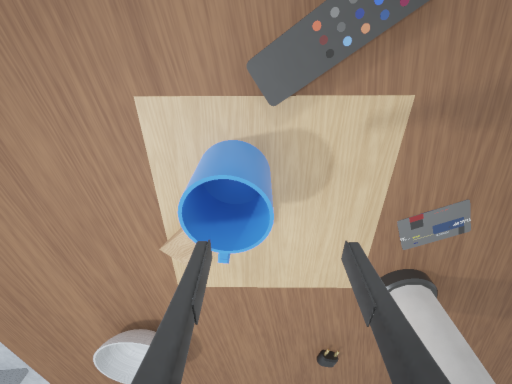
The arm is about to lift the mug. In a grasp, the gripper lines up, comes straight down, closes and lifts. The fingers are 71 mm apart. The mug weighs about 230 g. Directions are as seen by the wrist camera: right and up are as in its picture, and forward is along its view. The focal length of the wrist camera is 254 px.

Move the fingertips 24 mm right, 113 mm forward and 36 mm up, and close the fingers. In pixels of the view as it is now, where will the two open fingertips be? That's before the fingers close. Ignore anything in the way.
(255, 186) and (327, 187)

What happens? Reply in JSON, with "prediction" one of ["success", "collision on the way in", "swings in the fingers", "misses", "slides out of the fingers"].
{"prediction": "success"}

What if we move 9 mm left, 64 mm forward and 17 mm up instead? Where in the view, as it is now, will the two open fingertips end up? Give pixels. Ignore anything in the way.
(214, 209) and (303, 210)

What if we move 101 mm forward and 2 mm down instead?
(230, 226) and (306, 226)
